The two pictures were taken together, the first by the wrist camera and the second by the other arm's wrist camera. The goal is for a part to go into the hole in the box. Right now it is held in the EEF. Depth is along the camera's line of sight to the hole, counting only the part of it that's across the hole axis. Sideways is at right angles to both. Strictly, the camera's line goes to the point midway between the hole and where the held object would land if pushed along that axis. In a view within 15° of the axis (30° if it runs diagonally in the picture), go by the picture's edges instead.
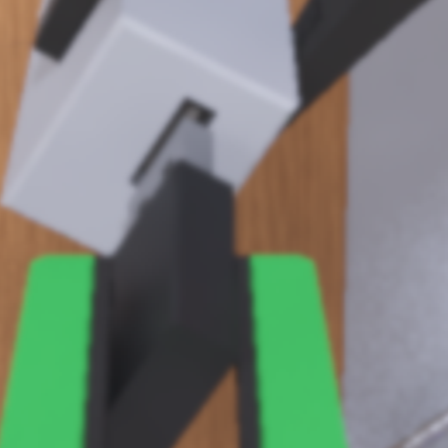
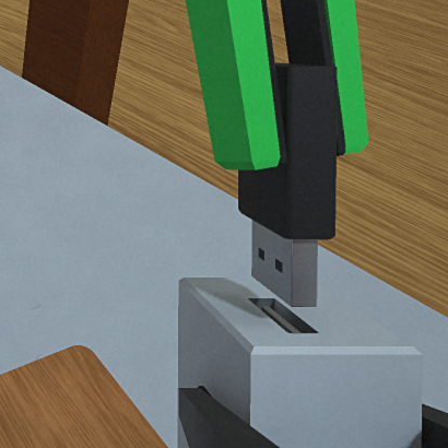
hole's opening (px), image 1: (172, 147)
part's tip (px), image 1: (170, 166)
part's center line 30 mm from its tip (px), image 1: (163, 355)
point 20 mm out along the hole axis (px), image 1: (168, 261)
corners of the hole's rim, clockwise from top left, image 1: (185, 95), (219, 112), (160, 199), (126, 182)
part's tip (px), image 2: (282, 291)
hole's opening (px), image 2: (281, 314)
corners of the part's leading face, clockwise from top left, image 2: (250, 276), (274, 276), (317, 307), (290, 307)
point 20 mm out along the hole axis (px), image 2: (282, 189)
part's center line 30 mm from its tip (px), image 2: (284, 102)
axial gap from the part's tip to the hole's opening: 4 mm
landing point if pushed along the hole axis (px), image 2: (282, 314)
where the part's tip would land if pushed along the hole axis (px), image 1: (171, 147)

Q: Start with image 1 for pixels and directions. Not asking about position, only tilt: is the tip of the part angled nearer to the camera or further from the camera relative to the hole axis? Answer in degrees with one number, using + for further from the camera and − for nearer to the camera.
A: 0

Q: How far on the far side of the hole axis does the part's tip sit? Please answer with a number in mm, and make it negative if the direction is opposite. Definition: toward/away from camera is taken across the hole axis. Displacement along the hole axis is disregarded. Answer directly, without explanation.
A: 0

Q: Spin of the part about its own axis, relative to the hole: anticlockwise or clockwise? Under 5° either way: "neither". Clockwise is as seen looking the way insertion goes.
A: neither

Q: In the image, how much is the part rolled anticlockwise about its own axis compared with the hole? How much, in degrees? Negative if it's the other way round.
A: 0

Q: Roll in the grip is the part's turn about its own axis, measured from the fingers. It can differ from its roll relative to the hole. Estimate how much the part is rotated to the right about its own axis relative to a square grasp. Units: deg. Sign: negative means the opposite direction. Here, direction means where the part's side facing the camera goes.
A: 30

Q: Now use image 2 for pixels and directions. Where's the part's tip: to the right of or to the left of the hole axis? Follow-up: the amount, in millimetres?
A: 0 mm
